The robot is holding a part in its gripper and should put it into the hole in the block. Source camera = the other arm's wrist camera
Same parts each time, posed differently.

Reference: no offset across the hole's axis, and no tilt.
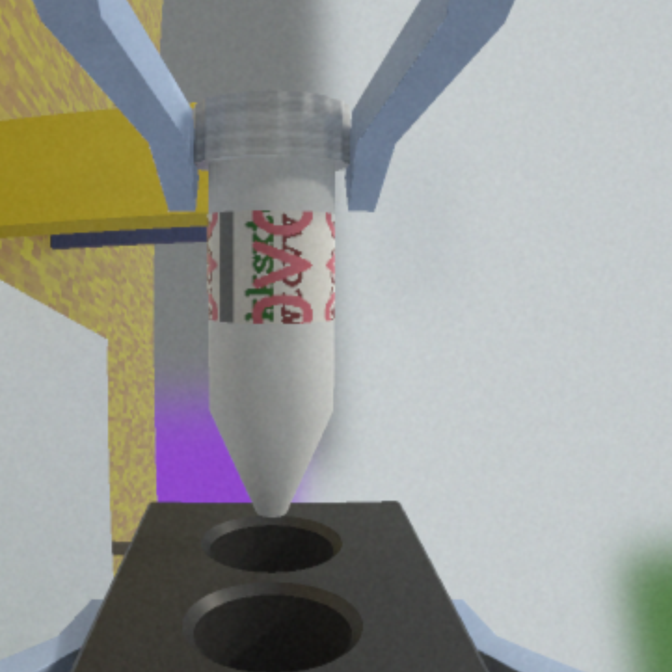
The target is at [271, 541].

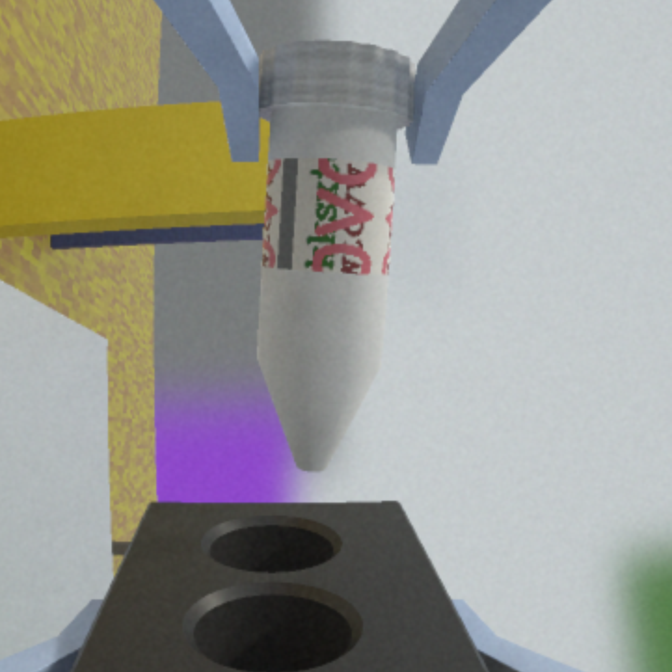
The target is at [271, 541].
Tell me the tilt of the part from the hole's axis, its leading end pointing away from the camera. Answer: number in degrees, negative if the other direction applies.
1.5

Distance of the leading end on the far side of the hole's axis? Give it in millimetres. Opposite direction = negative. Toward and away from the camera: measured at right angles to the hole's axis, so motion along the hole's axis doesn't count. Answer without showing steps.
1.2

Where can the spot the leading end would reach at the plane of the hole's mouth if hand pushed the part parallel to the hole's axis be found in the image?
[310, 539]

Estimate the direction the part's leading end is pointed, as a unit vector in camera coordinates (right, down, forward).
[-0.06, 0.99, 0.12]

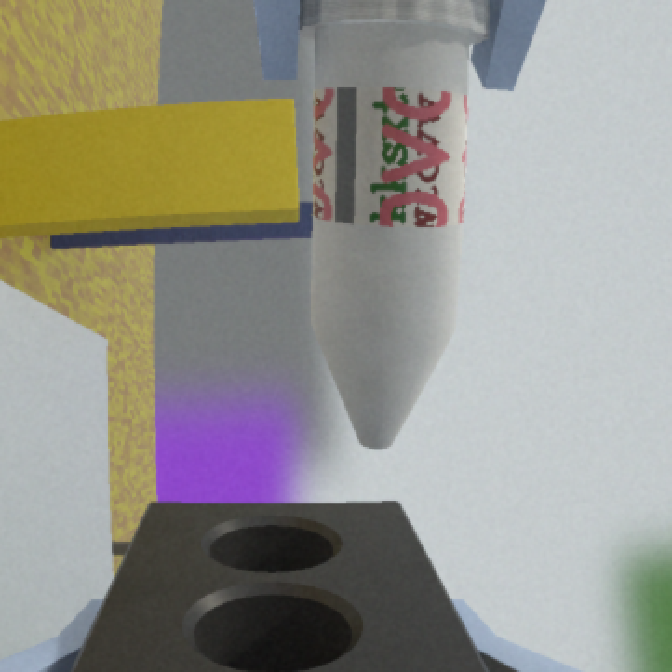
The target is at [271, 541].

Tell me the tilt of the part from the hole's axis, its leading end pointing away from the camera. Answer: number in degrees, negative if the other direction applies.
10.3

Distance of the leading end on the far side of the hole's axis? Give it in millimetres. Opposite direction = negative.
-15.2

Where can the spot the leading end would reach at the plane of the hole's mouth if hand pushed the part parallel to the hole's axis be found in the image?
[370, 571]

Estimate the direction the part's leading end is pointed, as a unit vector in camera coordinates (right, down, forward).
[-0.01, 0.96, 0.27]

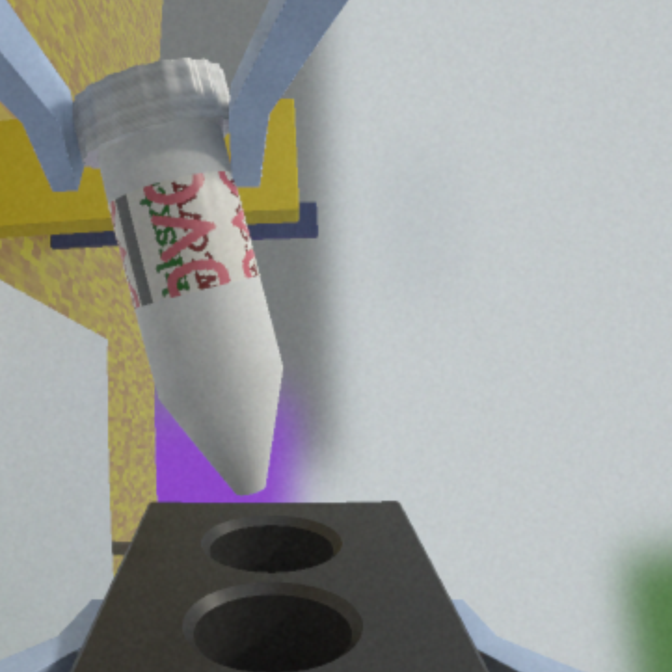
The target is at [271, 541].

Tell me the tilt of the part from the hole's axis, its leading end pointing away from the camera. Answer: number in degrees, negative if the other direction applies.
-2.1

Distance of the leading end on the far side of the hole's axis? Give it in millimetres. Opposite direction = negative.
-4.9

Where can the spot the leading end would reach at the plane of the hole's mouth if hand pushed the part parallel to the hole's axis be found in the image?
[251, 550]

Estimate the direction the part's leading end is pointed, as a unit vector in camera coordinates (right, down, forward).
[0.25, 0.97, 0.06]

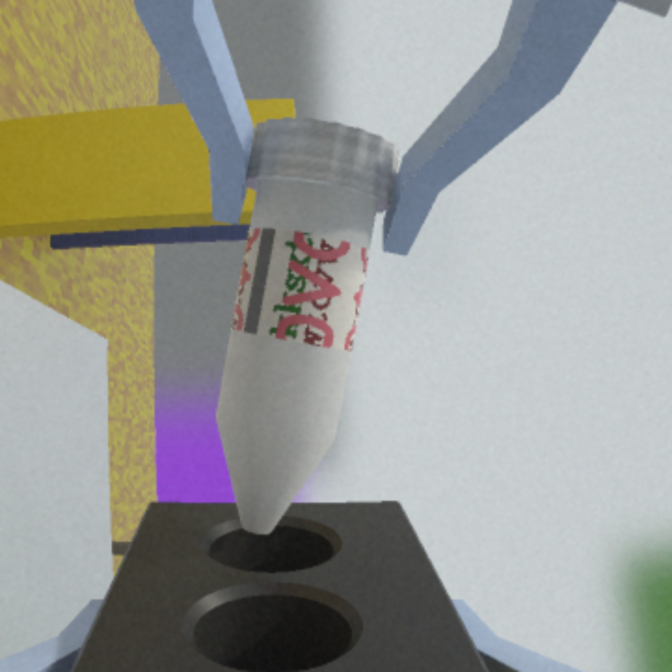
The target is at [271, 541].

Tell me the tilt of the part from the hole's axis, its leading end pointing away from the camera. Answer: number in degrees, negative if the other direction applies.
-5.0

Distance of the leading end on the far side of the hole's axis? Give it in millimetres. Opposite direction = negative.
0.0

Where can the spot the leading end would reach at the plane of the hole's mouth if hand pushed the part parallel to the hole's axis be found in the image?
[256, 541]

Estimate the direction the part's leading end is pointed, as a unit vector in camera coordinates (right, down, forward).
[-0.18, 0.98, 0.01]

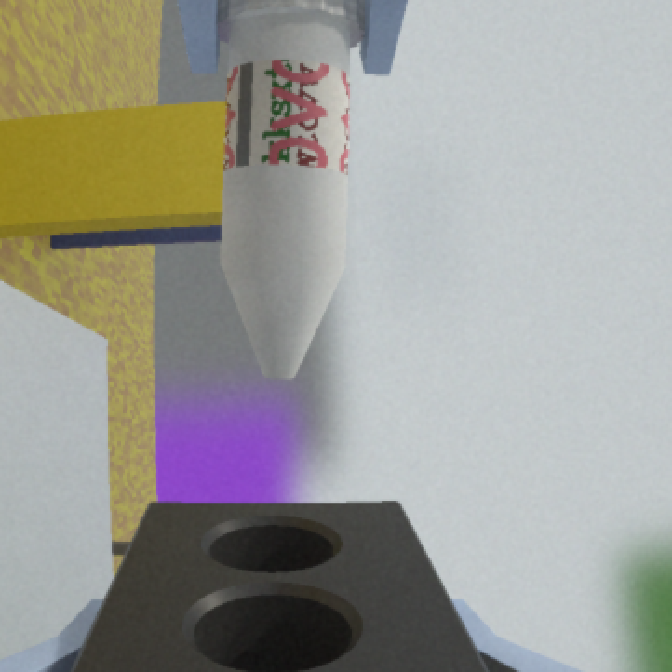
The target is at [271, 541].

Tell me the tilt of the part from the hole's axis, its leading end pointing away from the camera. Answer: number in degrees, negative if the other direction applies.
-1.4

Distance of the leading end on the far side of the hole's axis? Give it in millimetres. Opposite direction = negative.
1.9

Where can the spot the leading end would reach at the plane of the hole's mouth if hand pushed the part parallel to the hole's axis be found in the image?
[278, 538]

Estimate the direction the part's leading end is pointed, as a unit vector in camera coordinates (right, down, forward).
[-0.03, 1.00, 0.07]

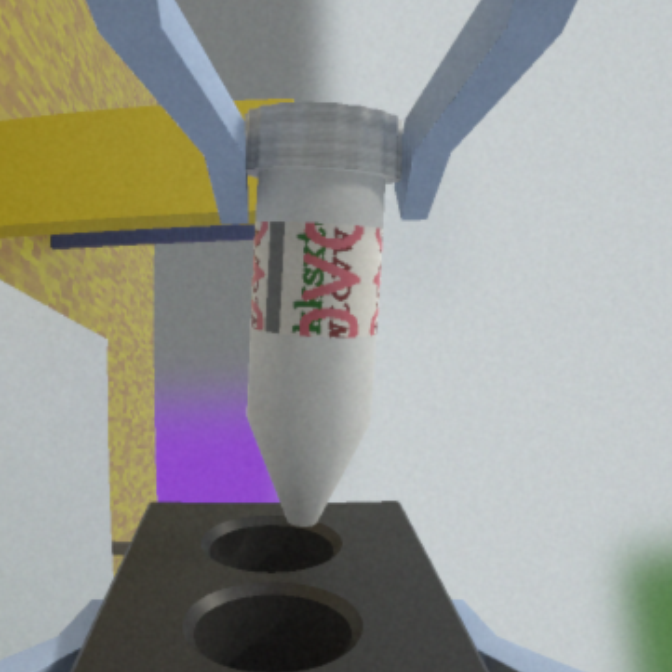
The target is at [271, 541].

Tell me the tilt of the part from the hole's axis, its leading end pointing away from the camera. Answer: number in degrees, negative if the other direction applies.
0.6

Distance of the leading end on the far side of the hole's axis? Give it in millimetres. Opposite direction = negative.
0.2

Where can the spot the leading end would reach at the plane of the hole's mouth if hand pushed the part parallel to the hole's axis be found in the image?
[301, 541]

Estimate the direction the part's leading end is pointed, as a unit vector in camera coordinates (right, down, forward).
[-0.05, 0.99, 0.11]

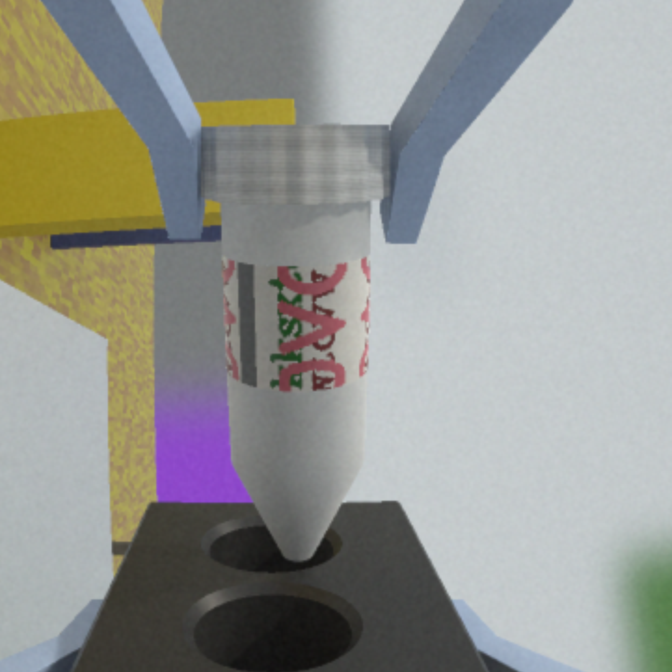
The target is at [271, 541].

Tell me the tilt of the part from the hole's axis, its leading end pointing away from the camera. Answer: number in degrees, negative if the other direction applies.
11.2

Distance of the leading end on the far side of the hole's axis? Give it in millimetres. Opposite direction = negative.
-7.8

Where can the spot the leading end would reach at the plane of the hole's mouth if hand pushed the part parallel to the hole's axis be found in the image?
[297, 555]

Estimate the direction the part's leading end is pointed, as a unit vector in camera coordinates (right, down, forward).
[0.02, 0.96, 0.29]
